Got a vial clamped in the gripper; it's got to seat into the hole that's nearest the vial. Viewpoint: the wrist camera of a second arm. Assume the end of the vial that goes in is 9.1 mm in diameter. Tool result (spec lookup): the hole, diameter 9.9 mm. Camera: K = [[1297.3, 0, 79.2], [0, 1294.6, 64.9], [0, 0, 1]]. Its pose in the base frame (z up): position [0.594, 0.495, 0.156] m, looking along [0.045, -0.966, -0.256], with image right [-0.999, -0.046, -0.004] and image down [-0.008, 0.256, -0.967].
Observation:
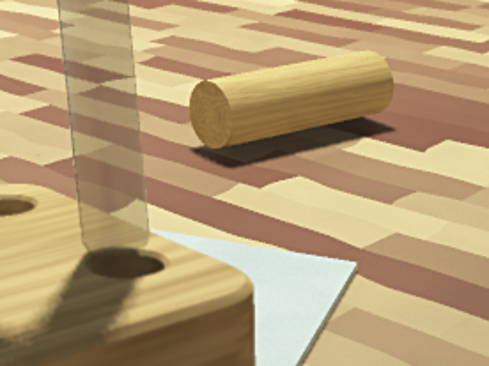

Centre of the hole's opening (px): (127, 263)
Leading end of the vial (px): (116, 244)
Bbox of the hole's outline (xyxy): [89, 250, 165, 276]
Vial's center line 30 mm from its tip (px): (95, 24)
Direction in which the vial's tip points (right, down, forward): [0.10, 0.97, 0.20]
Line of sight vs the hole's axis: 70°
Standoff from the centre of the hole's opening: 1.4 mm
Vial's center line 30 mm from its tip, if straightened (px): (107, 23)
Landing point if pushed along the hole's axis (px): (116, 254)
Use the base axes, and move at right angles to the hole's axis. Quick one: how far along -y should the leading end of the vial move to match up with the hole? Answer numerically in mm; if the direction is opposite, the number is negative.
-3.3
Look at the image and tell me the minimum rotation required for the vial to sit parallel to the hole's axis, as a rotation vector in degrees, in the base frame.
[1, -3, 0]
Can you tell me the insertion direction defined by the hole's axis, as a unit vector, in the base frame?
[-0.04, 0.06, -1.00]
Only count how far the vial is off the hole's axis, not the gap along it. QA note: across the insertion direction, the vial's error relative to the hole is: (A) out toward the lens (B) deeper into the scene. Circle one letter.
B
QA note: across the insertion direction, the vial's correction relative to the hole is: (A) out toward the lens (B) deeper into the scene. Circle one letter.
A
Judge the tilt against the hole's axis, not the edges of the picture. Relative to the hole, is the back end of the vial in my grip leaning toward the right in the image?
No
